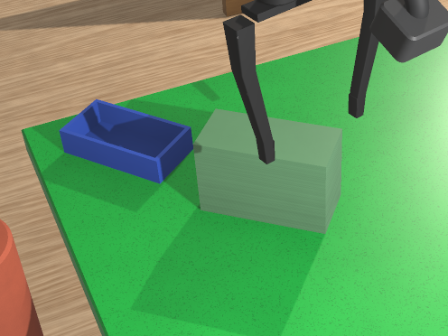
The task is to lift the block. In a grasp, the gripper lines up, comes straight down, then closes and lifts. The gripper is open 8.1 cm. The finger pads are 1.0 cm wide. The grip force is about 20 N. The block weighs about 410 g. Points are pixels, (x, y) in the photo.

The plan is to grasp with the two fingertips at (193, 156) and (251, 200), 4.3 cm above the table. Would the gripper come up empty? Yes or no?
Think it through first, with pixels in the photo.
Way in: clear.
The fingers overlap it by 3.1 cm from their tips.
They meet a corner or a slope.
That's too steep for friction to hold.
Answer: Yes
